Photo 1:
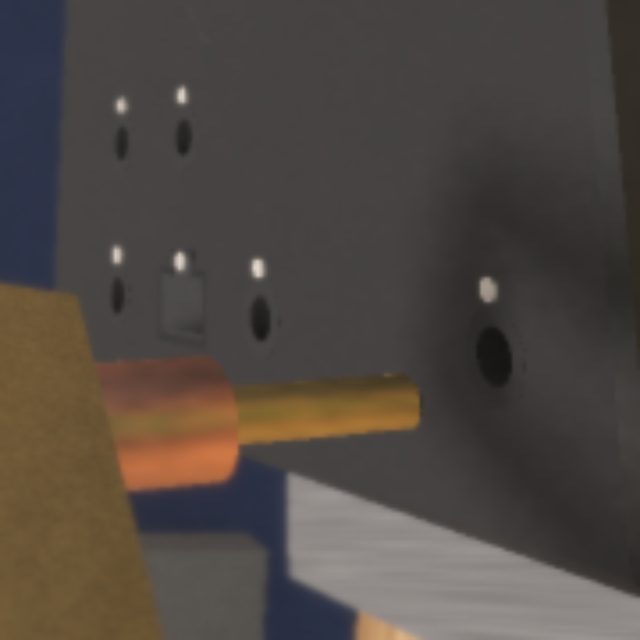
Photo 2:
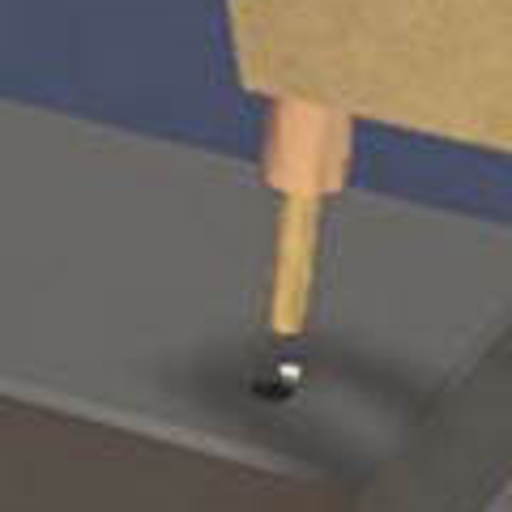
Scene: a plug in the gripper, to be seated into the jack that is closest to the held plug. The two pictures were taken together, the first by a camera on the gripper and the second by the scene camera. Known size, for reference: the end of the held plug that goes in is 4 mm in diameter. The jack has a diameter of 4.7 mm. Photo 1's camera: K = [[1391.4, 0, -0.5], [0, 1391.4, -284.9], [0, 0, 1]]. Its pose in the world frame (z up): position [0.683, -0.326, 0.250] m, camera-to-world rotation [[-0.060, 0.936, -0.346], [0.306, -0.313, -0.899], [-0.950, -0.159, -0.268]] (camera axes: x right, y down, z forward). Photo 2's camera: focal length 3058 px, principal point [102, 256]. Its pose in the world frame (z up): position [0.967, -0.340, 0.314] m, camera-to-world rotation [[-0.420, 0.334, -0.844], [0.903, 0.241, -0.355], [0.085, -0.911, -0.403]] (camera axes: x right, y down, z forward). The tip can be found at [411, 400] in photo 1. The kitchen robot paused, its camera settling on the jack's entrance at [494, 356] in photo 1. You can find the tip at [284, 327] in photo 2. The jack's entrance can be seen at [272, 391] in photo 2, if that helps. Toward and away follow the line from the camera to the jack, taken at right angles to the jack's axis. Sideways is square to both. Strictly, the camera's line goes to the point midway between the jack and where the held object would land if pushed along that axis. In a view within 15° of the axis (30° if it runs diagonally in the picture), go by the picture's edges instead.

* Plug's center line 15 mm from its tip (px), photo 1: [246, 414]
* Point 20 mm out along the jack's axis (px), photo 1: [280, 347]
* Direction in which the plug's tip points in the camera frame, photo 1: [0.94, 0.09, 0.33]
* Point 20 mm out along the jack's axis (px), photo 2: [292, 218]
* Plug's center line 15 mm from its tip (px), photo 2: [300, 200]
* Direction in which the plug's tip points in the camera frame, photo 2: [-0.08, 0.87, 0.49]
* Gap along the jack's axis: 9.3 mm
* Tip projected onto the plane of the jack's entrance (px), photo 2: [275, 407]
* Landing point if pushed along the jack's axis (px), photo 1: [509, 403]

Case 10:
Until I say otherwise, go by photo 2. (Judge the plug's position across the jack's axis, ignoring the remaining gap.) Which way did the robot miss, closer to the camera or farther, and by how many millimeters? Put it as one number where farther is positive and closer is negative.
-3.7 mm

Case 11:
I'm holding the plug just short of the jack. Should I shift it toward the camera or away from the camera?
I should shift it away from the camera.

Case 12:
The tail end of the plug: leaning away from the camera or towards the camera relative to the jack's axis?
Towards

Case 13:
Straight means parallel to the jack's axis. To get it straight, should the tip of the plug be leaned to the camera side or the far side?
Lean it 5.3° to the camera side.

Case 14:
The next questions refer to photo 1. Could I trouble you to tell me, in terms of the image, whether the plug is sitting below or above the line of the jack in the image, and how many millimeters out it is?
Below, 3.5 mm
